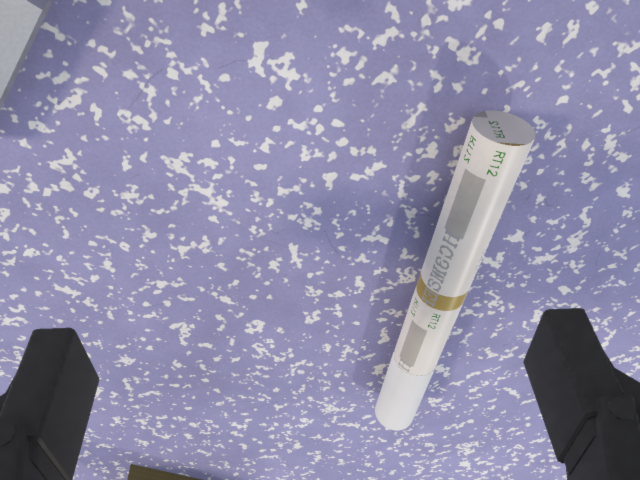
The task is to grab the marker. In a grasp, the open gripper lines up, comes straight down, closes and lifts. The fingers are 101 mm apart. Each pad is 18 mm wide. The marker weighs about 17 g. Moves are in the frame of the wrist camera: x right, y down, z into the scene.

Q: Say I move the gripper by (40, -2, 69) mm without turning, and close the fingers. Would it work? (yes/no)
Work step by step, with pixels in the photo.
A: Open fingertips: (285, 308) and (575, 297)
Their height above the table: 3 mm
Way in: clear.
The fingers overlap it by 13 mm from their tips.
Width at the pads: 17 mm
Once gripped, the pads press on it head-on.
Weight: about 17 g
Center of mass: (434, 306), 5 mm horizontally from the middle of where it's gripped
The pads can hold that.
Answer: yes

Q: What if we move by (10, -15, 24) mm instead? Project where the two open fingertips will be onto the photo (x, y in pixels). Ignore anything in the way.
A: (162, 282) and (536, 268)

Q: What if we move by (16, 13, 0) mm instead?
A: (158, 410) and (600, 391)

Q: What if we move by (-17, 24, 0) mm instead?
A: (11, 460) and (456, 441)
